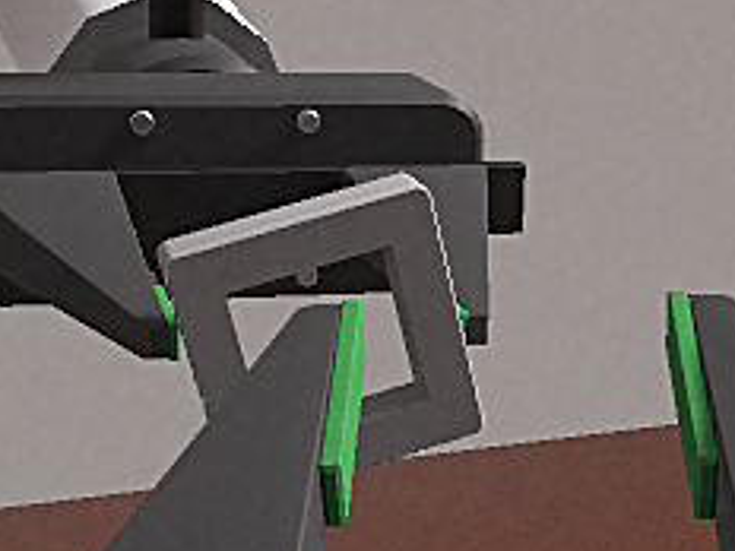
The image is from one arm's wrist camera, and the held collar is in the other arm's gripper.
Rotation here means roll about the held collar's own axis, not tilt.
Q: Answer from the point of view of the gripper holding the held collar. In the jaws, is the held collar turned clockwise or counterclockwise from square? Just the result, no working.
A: Clockwise
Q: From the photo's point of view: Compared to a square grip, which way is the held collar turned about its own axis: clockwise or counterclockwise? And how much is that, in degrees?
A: 15.0° counterclockwise
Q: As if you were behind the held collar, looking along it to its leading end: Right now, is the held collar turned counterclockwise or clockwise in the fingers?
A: Clockwise
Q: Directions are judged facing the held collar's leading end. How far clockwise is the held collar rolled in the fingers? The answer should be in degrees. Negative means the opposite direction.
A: -15.0
